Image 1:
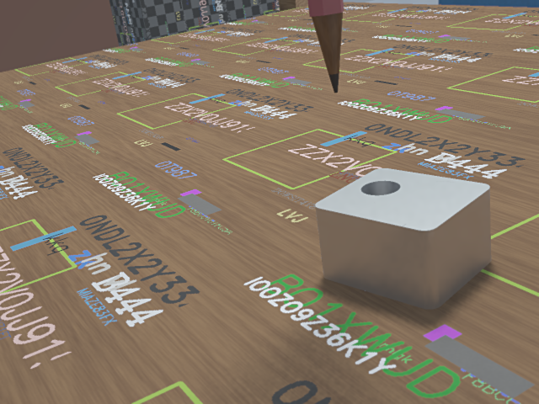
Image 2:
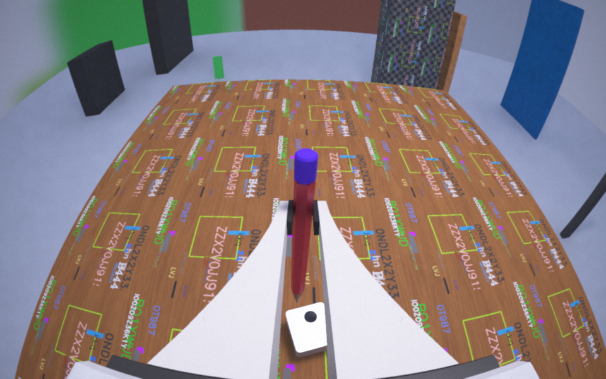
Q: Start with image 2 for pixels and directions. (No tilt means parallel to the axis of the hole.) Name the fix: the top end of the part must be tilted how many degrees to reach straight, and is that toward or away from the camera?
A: 4 degrees toward the camera
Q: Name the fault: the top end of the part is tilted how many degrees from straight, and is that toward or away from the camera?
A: 4 degrees away from the camera
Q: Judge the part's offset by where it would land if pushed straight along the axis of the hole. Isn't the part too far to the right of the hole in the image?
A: No
